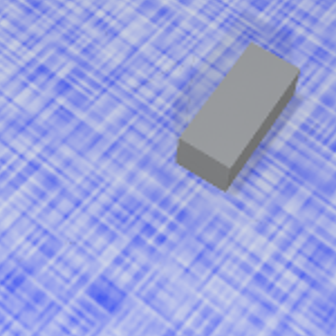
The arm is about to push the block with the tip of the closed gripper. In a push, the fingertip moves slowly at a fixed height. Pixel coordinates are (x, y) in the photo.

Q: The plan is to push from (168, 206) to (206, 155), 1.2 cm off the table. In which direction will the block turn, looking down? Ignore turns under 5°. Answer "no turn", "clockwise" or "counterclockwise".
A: no turn

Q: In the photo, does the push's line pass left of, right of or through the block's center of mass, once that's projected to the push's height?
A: Through it

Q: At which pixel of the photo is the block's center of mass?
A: (238, 115)
